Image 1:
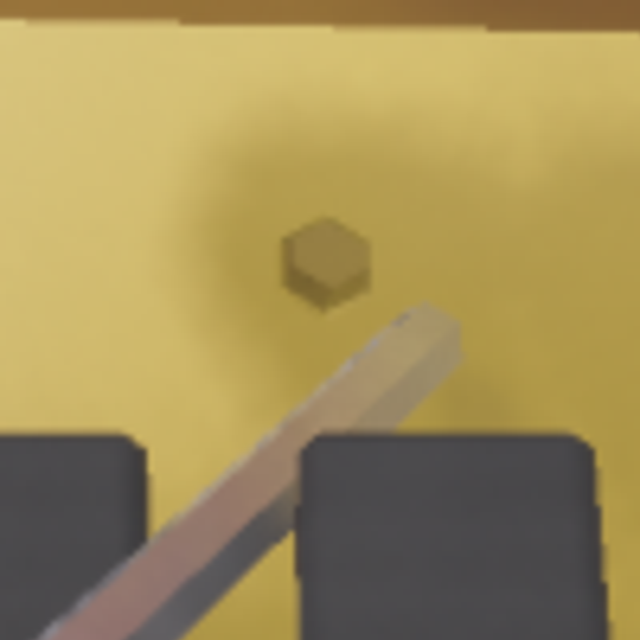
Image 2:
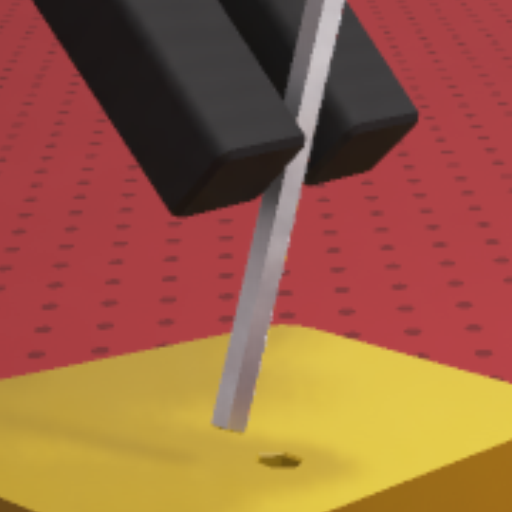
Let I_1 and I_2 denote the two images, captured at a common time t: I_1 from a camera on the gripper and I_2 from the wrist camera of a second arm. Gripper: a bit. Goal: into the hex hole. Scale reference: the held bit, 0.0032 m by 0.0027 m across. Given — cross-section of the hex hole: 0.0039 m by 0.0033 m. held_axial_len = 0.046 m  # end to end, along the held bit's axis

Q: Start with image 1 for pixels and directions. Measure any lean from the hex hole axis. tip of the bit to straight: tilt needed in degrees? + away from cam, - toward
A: +3°

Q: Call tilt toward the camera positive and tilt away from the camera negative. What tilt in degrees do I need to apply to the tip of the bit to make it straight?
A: -3°

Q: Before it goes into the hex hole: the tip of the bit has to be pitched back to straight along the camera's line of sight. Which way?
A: Away from the lens

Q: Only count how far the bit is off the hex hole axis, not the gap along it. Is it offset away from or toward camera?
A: Away

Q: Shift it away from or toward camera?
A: Toward

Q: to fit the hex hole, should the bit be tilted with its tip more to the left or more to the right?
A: left

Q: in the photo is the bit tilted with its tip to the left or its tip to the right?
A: right

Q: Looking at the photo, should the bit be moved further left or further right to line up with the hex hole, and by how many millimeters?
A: Further left, 5 mm

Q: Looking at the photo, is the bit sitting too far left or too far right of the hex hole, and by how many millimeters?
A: Too far right, 5 mm
